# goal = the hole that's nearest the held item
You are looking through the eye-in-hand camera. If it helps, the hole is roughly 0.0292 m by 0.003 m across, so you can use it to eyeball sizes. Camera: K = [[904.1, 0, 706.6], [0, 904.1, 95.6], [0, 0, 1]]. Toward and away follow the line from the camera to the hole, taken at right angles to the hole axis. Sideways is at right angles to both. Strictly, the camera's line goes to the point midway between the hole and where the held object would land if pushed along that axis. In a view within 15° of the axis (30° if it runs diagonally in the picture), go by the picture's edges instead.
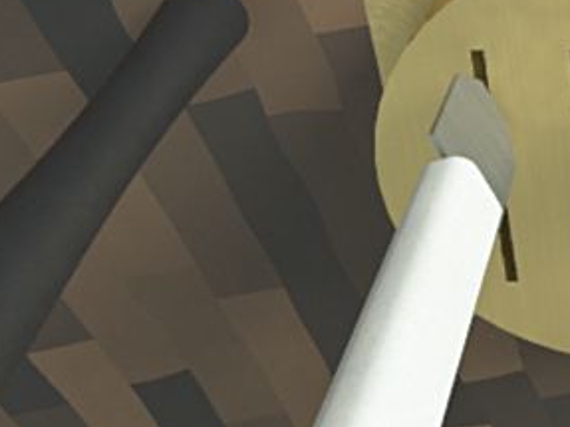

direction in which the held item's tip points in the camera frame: [0.00, -0.55, 0.83]
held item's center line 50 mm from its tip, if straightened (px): (436, 252)
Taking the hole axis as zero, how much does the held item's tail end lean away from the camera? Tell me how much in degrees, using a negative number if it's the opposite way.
1
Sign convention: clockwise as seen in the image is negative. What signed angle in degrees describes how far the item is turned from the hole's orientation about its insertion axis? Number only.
19
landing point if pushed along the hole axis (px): (494, 99)
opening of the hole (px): (484, 106)
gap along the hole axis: 1 mm
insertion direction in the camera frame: [0.01, -0.53, 0.85]
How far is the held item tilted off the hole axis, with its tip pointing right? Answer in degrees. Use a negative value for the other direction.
-1
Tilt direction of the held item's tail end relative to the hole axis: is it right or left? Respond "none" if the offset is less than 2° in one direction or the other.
none
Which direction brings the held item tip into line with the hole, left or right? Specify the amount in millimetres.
left, 2 mm
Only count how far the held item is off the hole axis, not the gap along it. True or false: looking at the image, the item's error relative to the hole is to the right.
True
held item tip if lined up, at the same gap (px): (483, 109)
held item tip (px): (493, 103)
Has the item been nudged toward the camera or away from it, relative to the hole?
Toward it
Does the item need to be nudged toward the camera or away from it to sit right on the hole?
Away from it
